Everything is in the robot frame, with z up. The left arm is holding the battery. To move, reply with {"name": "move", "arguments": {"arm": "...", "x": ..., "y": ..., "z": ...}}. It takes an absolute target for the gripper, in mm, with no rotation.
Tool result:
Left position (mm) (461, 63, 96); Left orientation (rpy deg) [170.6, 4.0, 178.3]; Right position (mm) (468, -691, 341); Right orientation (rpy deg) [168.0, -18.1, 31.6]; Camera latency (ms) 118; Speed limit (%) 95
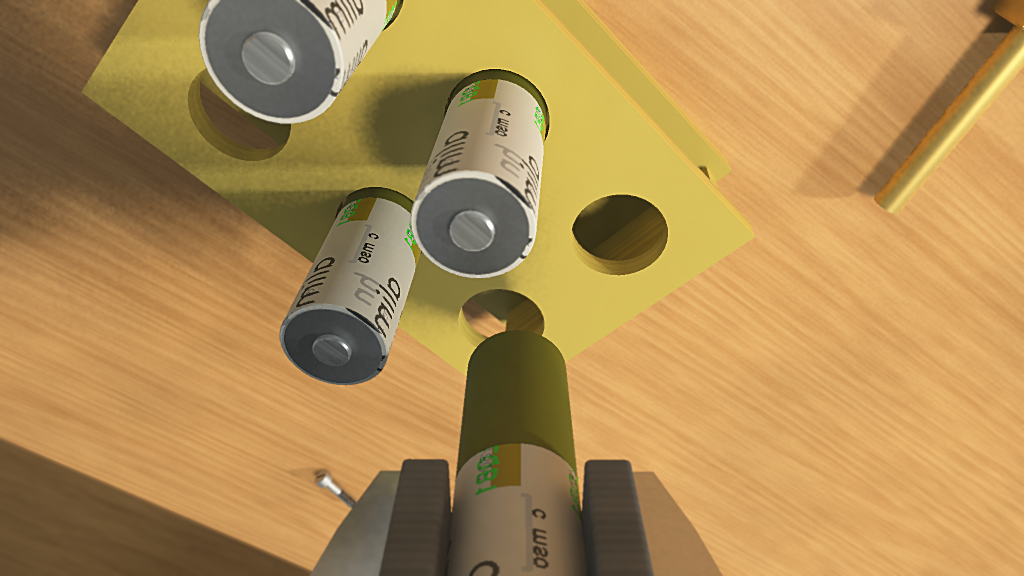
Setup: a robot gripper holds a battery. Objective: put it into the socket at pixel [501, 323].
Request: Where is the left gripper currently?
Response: (461, 63, 96)
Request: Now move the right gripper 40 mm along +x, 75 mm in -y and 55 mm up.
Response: {"name": "move", "arguments": {"arm": "right", "x": 508, "y": -766, "z": 396}}
